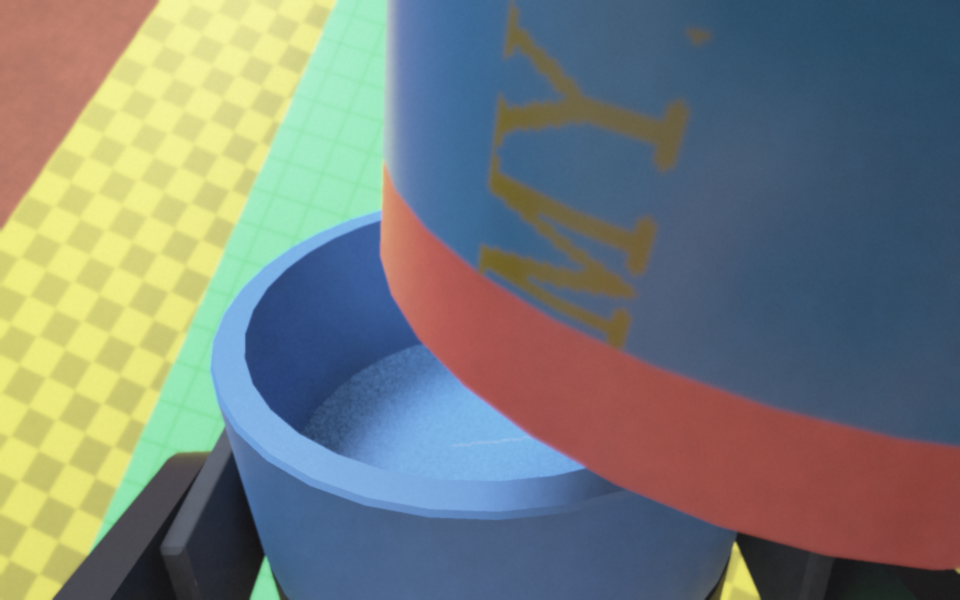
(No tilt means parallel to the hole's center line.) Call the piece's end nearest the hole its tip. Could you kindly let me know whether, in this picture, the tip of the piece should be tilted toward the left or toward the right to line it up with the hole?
The tip should be tilted toward the right.
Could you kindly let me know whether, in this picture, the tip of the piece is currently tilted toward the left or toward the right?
The tip is tilted toward the left.
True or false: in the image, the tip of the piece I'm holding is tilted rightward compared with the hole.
False
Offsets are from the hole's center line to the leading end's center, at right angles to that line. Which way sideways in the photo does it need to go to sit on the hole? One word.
left
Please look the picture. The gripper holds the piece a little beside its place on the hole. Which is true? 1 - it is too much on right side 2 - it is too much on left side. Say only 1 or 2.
1
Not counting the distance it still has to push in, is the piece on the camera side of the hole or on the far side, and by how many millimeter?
On the camera side, 20.8 mm.
